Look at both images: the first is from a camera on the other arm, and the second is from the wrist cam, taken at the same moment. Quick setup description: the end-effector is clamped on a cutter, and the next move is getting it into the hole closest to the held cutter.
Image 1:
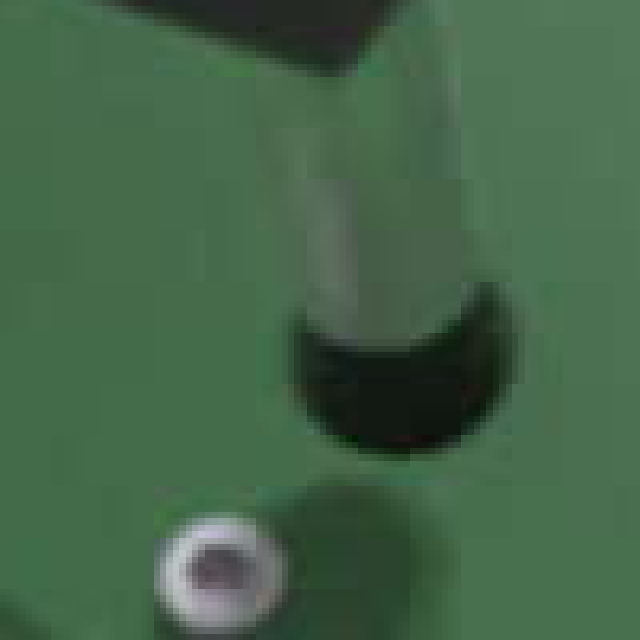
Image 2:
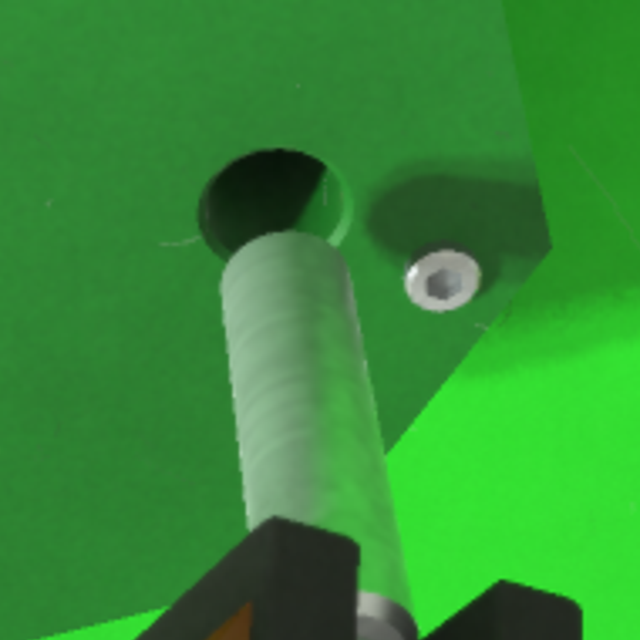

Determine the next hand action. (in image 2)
It's lined up and straight, so push it straight in.
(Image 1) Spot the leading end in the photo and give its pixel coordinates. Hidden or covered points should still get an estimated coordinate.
[385, 268]
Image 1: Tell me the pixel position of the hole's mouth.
[399, 355]
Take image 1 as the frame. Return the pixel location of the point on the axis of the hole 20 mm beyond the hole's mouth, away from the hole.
[347, 126]
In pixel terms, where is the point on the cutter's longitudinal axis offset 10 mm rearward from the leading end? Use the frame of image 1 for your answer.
[359, 150]
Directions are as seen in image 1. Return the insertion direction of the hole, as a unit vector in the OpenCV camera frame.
[0.02, 0.37, 0.93]
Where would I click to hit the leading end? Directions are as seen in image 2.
[284, 276]
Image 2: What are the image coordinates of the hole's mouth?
[275, 211]
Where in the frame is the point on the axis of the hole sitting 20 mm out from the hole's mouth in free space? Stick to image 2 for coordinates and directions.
[303, 392]
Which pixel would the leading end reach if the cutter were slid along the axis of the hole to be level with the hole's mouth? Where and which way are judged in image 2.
[274, 208]
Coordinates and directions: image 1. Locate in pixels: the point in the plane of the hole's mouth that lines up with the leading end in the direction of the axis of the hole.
[404, 353]
